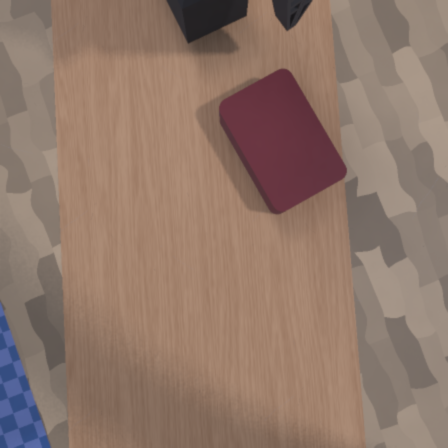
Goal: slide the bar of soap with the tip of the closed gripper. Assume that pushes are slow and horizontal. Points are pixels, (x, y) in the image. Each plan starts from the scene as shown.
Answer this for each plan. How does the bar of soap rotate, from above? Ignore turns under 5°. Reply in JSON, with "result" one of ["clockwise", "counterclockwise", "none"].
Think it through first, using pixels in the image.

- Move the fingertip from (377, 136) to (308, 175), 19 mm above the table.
Center of mass: (280, 144)
Looking along the push, its line passes 31 mm left of the center of mass.
Pushing on the left turns it clockwise.
Answer: {"result": "clockwise"}

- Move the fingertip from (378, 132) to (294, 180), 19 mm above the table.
Center of mass: (280, 144)
Looking along the push, its line passes 29 mm left of the center of mass.
Pushing on the left turns it clockwise.
Answer: {"result": "clockwise"}
